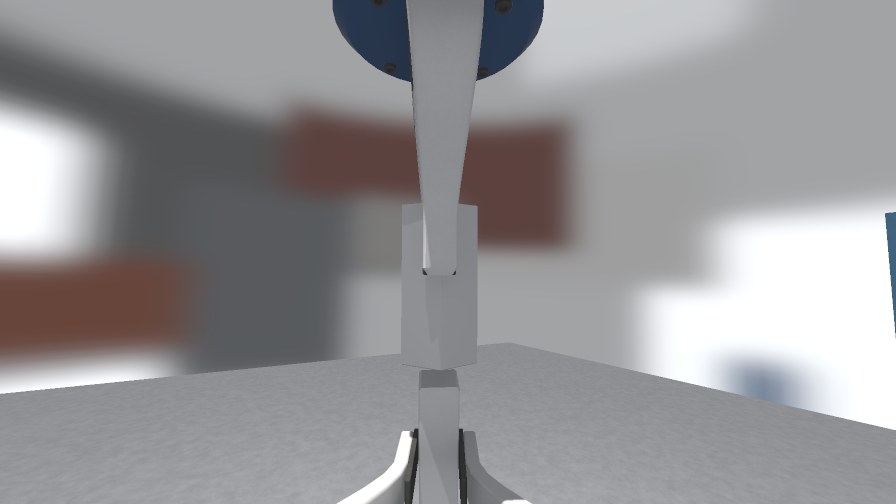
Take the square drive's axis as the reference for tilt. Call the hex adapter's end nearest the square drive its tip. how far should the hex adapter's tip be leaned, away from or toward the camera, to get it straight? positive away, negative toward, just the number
+10°
